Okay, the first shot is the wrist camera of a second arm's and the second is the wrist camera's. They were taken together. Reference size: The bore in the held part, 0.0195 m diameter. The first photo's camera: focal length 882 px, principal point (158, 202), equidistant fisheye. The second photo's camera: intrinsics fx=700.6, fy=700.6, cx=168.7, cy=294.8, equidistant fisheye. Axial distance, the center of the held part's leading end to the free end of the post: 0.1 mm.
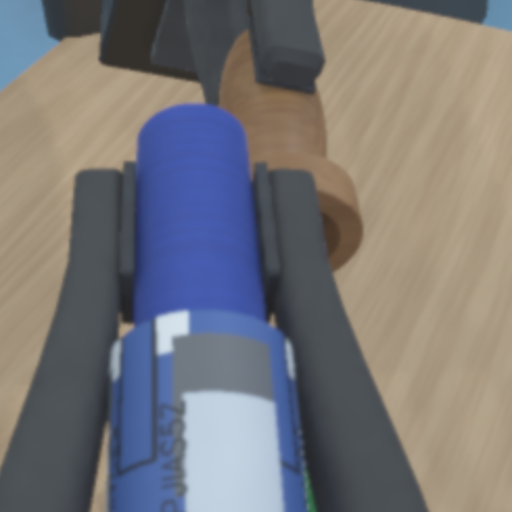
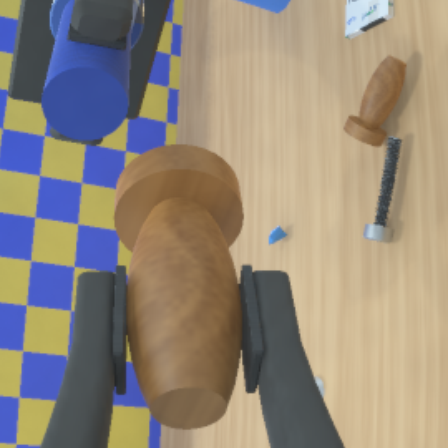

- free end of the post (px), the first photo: (191, 144)
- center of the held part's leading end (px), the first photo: (288, 241)
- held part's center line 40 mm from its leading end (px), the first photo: (268, 99)
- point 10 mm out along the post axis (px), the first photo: (189, 104)
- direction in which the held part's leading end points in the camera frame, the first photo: [0.01, 0.74, -0.68]
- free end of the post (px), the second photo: (84, 104)
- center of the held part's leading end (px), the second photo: (177, 194)
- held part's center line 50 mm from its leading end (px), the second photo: (186, 372)
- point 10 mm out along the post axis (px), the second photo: (81, 131)
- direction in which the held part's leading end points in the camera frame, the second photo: [-0.02, -0.74, 0.68]
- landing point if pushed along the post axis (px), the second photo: (177, 193)
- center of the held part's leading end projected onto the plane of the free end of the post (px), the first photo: (288, 242)
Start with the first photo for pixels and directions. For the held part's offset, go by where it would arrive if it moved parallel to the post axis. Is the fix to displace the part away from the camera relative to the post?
No
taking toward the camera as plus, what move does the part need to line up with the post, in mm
+27 mm
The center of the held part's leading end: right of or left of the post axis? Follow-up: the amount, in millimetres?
right, 15 mm
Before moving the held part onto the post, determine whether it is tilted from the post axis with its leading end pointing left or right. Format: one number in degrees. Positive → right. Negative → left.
0
